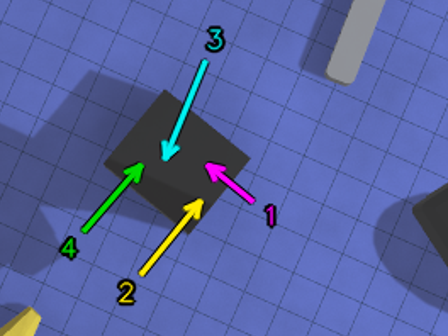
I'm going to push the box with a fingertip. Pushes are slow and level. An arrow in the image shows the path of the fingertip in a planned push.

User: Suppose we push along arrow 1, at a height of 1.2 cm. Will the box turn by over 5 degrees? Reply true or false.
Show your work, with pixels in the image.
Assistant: The push goes from [251, 200] to [208, 165].
In the image, it goes mostly left.
The center of mass is at [176, 163].
The push's line passes above the center of mass.
Pushing left, above the center of mass, turns it counterclockwise.
Answer: true
